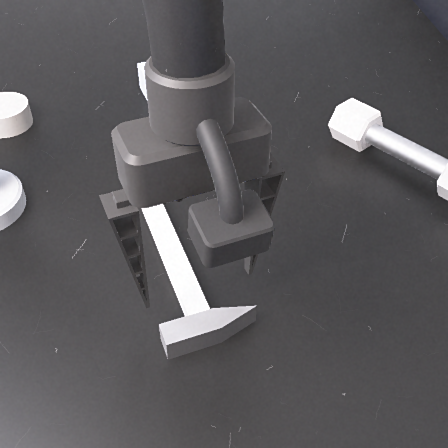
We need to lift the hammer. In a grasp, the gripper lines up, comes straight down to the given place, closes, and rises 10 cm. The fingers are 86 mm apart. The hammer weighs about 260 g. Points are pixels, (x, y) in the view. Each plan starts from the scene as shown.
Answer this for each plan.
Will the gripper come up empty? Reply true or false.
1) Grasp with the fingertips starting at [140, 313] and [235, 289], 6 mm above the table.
false
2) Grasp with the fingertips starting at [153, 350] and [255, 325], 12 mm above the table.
true
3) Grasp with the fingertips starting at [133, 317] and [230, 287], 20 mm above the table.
true
